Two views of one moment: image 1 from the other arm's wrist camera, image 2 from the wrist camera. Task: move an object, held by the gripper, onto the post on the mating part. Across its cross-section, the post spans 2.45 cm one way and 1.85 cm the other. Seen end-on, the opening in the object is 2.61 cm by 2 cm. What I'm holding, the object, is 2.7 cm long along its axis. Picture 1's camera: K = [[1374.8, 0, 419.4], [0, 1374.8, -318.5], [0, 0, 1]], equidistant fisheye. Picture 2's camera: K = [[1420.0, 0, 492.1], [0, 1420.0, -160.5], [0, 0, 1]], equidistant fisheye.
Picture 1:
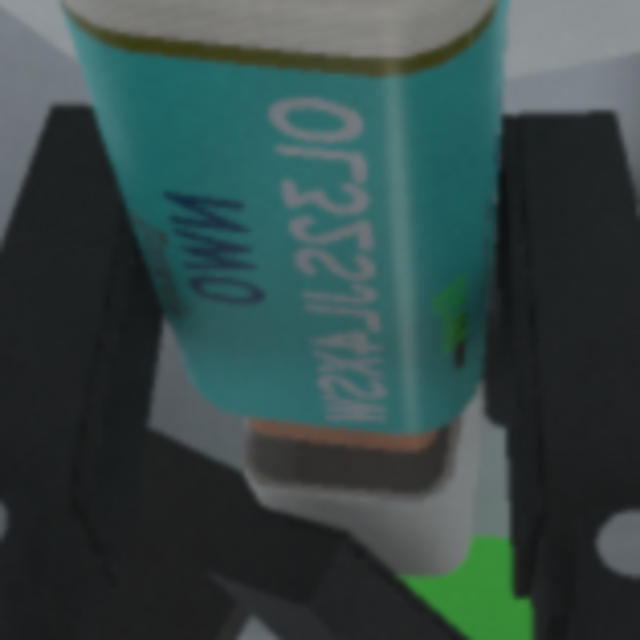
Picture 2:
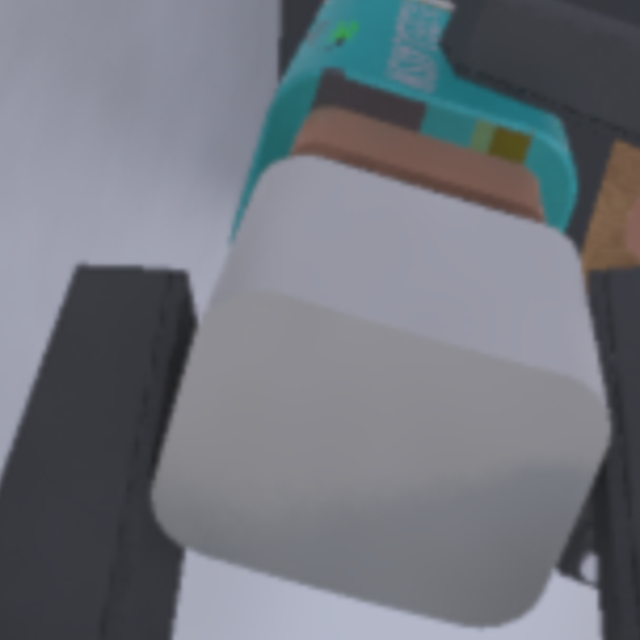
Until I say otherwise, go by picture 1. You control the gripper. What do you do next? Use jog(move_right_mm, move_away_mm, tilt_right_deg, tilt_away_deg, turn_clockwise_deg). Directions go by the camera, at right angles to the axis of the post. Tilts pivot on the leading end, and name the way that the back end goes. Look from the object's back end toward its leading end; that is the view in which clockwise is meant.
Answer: jog(0.1, 0.3, -3, 2, 0)

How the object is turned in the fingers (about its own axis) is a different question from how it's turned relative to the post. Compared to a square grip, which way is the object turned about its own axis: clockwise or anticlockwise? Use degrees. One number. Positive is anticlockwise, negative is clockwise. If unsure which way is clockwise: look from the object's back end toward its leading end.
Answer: -18
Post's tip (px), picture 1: (355, 333)
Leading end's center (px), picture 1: (359, 376)
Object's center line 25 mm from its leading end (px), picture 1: (383, 461)
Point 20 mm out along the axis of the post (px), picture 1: (364, 409)
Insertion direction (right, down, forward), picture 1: [-0.02, -0.80, -0.60]
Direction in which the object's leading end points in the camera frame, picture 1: [-0.08, -0.81, -0.58]
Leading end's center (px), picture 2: (394, 306)
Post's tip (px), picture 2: (395, 265)
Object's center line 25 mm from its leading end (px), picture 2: (377, 458)
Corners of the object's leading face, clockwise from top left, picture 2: (269, 139), (596, 238), (512, 454), (202, 365)
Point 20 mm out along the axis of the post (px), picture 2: (384, 352)
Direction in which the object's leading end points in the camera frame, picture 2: [-0.02, -0.12, 0.99]
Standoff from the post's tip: 10 mm
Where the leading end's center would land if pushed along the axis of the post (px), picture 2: (399, 266)
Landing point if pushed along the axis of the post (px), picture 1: (354, 336)

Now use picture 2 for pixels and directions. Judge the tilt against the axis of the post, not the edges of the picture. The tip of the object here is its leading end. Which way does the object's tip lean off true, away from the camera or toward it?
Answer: Toward

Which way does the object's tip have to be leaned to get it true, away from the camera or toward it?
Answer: Away
